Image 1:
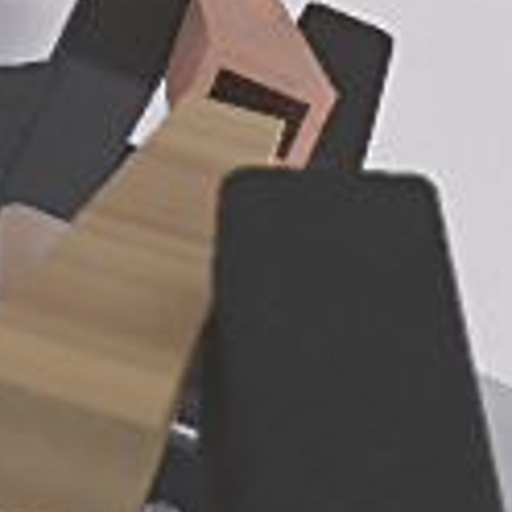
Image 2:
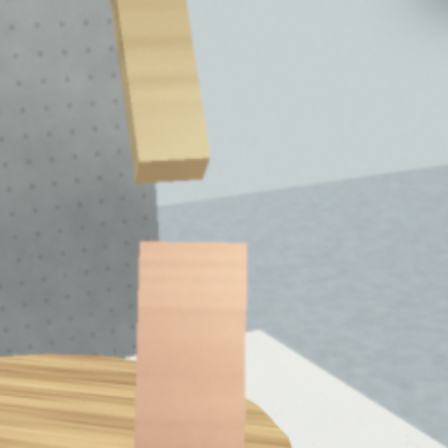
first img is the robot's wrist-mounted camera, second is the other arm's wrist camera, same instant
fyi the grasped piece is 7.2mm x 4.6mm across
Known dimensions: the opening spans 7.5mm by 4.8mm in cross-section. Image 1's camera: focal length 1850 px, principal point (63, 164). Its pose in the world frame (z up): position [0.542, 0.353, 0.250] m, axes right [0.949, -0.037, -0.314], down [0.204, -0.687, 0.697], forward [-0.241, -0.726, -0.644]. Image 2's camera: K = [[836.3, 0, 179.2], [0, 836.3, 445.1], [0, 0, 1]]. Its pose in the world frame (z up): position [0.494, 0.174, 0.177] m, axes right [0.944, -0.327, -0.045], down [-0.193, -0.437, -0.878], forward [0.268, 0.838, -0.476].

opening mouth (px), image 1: (252, 114)
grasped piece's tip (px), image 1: (227, 137)
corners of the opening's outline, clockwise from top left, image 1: (220, 66), (311, 105), (284, 162), (194, 123)
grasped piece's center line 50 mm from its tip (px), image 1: (130, 298)
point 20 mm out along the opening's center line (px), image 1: (273, 176)
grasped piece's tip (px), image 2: (172, 171)
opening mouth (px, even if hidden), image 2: (192, 257)
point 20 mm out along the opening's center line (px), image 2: (196, 75)
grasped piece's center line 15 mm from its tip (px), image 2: (153, 38)
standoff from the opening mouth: 8.9 mm
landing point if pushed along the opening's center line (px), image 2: (170, 253)
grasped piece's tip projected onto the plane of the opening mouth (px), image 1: (220, 112)
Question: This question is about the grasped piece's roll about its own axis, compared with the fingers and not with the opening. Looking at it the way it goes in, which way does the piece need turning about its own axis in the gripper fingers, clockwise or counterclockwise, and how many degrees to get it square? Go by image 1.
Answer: 12° counterclockwise
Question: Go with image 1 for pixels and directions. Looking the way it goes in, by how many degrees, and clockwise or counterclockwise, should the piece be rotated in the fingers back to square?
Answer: It should be rotated 12° counterclockwise back to square.
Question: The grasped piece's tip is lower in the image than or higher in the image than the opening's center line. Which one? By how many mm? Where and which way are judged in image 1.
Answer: higher, 0.1 mm
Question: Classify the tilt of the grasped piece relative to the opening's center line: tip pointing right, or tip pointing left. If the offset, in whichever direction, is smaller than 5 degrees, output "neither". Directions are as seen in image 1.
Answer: right
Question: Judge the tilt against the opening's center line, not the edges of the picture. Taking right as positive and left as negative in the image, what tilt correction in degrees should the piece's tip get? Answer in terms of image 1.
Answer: -8°
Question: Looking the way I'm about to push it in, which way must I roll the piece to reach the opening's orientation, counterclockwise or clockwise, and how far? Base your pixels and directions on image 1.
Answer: Clockwise, 9°.
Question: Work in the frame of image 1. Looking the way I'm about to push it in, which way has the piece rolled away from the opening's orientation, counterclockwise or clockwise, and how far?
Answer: Counterclockwise, 9°.
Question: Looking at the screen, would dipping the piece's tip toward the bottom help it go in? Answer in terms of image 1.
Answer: No
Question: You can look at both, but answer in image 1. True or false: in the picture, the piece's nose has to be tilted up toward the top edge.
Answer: True
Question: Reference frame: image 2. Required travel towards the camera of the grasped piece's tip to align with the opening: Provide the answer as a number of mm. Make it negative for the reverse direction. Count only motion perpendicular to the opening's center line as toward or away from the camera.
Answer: -0.8
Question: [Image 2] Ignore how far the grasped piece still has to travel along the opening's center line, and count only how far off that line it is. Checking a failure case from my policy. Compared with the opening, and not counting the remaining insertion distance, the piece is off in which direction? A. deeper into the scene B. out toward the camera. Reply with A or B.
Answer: B
